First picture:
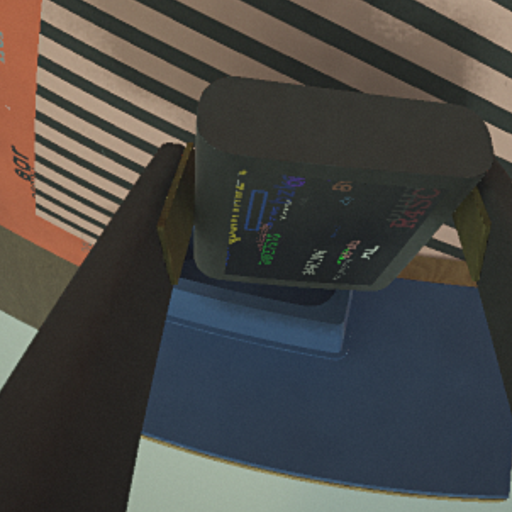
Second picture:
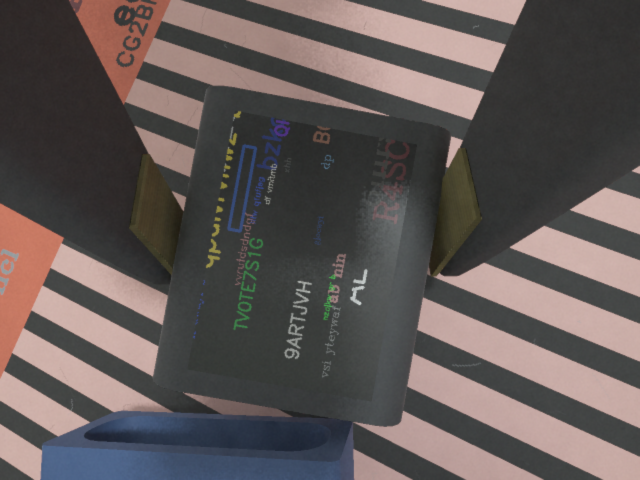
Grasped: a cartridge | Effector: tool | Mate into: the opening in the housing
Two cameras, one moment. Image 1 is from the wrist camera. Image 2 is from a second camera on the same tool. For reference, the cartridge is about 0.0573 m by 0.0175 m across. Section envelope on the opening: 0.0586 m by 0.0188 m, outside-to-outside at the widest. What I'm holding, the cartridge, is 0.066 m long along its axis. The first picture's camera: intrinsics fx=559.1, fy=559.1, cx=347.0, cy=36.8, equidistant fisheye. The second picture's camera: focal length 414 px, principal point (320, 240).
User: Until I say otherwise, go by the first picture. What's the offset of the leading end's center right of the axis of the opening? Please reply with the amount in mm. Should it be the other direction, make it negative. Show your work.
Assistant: Leading end at (296, 258), opening at (240, 263)
Gap along the axis ≈ 8.7 mm
Pushed straight in, it lands at (297, 271)
Its miss has a component of 55.1 px right
Scale that way ≈ 3.37 px/mm
Offset = 55.1 / 3.37 = 16.4 mm
Final answer: 16.4

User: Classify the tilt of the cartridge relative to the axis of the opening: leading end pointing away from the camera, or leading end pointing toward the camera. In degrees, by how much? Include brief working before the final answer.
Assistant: Leading end at (296, 258)
50 mm back along its center line: (334, 171)
If it were straight, that would be at (288, 147)
The difference has a component of 27.1 px toward the camera
At about 3.76 px/mm, that's 27.1 / 3.76 = 7.2 mm
Its rear end leans asin(7.2 / 50) = 8° that way, so its leading end points away from the camera
Final answer: 8° away

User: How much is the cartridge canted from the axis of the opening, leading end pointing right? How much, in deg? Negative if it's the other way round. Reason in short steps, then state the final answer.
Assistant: Leading end at (296, 258)
50 mm back along its center line: (334, 171)
If it were straight, that would be at (288, 147)
The difference has a component of 39.8 px right
At about 4.74 px/mm, that's 39.8 / 4.74 = 8.4 mm
Its rear end leans asin(8.4 / 50) = 10° that way, so its leading end points left
Final answer: -10

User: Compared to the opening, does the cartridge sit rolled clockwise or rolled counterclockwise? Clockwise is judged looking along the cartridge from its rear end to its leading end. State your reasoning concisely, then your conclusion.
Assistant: Across its leading end, its midline runs from (194, 247) to (394, 264)
Matched to the opening, that would run from (199, 228) to (393, 282)
So it's rolled about 12° counterclockwise
Final answer: Counterclockwise

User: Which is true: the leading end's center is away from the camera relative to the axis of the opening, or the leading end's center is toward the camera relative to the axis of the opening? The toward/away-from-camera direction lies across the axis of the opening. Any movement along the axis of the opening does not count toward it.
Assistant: Toward
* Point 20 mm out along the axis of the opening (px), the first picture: (232, 229)
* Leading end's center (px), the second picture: (278, 394)
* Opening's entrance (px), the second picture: (207, 431)
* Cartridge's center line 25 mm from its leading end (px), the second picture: (297, 288)
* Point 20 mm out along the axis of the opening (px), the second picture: (208, 344)
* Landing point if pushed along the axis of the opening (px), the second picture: (279, 432)

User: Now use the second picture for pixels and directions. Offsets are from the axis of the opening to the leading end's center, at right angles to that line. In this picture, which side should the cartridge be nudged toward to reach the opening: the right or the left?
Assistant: It should be nudged toward the left.

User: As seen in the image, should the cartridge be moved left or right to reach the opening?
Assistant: Left

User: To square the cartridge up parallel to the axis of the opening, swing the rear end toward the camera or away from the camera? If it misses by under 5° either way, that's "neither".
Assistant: Away

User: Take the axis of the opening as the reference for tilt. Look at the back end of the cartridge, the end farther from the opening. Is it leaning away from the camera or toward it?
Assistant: Toward it
